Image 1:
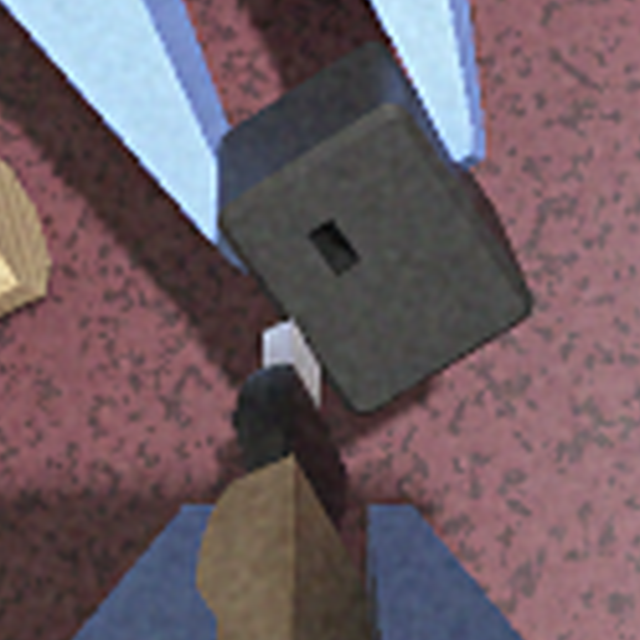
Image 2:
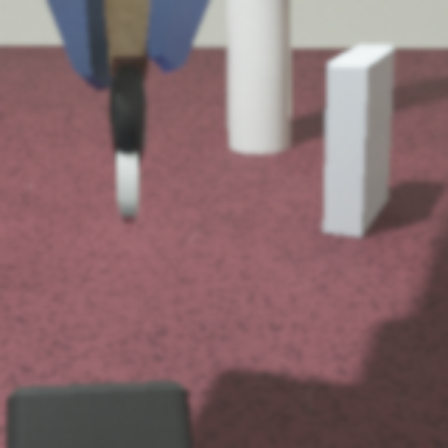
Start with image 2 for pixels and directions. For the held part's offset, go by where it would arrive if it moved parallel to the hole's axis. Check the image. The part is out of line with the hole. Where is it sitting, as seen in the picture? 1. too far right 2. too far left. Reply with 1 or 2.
1
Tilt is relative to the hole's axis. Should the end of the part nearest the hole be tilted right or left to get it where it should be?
right
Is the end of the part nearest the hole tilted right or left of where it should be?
left
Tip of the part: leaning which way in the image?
Left
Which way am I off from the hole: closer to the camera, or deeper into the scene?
Closer to the camera.
